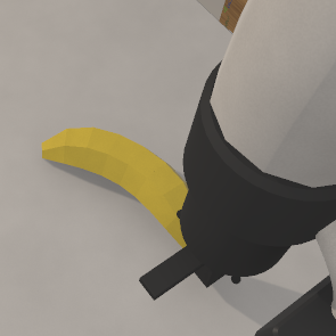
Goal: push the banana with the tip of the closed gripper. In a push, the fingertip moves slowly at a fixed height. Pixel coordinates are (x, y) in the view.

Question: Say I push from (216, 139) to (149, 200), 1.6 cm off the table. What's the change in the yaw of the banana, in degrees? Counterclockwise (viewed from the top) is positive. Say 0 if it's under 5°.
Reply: -30
